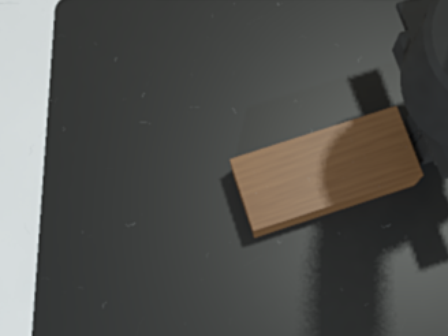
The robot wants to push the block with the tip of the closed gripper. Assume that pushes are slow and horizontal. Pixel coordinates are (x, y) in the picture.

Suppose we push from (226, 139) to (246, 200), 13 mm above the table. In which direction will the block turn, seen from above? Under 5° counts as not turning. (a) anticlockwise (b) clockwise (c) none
a
